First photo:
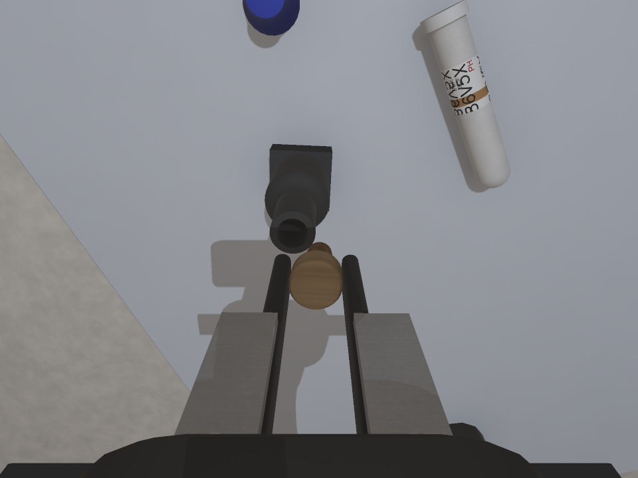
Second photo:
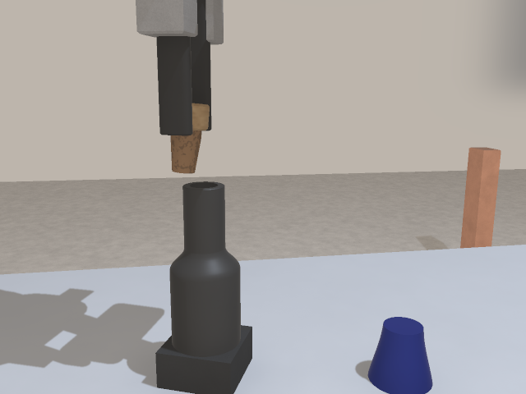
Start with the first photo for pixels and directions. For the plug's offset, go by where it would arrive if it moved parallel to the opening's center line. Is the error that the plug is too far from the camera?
Yes
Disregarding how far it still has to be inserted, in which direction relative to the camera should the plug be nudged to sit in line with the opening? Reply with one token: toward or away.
toward
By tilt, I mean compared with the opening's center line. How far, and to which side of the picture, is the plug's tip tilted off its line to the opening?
3° to the right
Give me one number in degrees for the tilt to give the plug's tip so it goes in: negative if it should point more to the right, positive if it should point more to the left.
+3°
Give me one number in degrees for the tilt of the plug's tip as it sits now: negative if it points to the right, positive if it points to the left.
-3°
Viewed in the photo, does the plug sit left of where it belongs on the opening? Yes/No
No
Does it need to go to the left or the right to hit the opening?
left
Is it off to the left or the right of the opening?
right
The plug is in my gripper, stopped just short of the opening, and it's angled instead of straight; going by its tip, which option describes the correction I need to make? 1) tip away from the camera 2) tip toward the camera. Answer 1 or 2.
2
